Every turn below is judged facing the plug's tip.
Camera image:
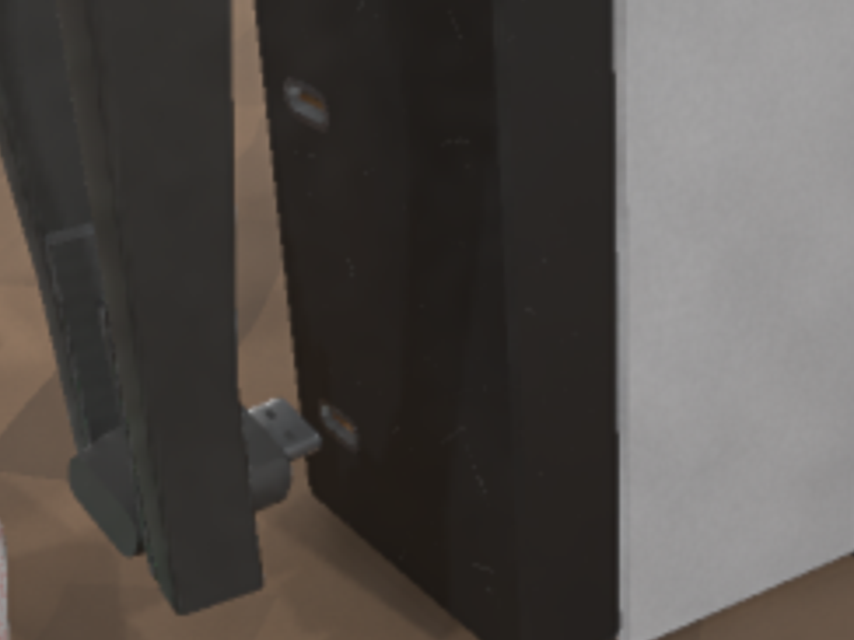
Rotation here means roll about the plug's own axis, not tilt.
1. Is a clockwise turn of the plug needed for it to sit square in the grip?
Yes

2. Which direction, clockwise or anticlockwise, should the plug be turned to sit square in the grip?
Clockwise
